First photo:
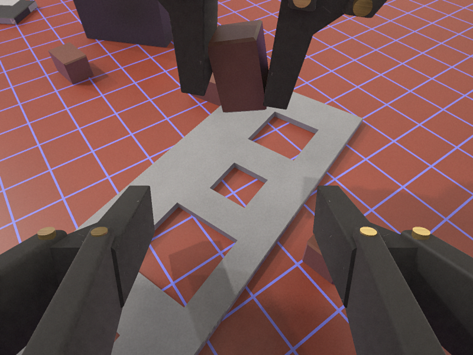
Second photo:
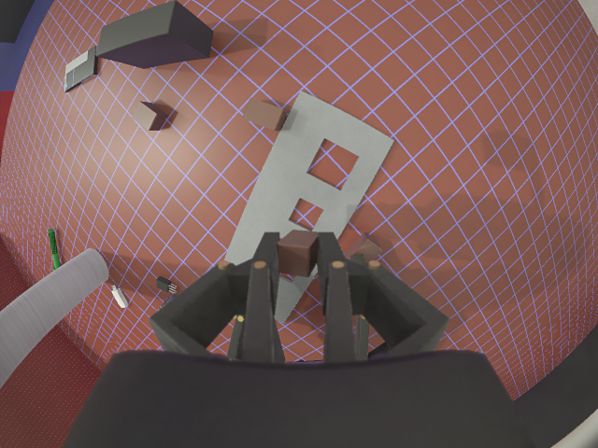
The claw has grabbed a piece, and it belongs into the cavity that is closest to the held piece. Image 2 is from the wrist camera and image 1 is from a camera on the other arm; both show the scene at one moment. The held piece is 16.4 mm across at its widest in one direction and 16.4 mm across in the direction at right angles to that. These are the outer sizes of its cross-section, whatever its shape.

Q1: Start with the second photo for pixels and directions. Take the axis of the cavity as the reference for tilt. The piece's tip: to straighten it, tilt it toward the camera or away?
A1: Toward, by 3°.

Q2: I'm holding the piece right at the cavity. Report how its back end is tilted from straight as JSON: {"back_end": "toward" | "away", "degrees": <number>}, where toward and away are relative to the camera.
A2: {"back_end": "toward", "degrees": 3}

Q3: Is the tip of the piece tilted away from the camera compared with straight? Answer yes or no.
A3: yes

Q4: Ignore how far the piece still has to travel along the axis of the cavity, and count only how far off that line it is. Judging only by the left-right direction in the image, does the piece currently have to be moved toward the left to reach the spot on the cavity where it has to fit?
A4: Yes

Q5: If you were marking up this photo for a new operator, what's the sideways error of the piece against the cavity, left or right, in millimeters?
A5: Right, 4.2 mm

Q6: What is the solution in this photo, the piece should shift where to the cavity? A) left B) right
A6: A

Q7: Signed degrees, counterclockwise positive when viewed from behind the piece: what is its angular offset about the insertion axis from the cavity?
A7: +26

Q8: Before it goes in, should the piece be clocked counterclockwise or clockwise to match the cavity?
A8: clockwise

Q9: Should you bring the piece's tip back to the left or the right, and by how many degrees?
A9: The left, 12°

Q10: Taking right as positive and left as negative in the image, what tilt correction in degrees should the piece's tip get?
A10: -12°

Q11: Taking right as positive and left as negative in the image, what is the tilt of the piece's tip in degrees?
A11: 12°
